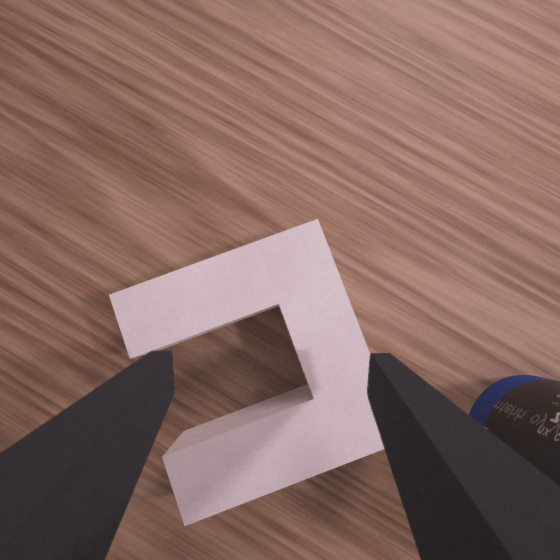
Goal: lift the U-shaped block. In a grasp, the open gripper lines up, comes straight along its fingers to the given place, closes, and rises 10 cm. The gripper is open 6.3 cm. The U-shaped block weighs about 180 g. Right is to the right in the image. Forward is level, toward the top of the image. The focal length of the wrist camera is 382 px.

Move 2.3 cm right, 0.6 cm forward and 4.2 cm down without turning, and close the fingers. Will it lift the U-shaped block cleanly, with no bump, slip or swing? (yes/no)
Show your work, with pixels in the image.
Open fingertips: [253, 343] and [398, 345]
Their height above the table: 2.0 cm
Way in: clear.
The fingers overlap it by 1.7 cm from their tips.
Width at the pads: 3.6 cm
Once gripped, the pads press on it head-on.
Weight: about 180 g
Center of mass: [268, 357]
The pads can hold that.
Answer: yes

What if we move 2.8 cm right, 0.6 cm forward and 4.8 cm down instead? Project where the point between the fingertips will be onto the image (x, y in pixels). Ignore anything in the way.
[335, 342]

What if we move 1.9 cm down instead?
[273, 364]
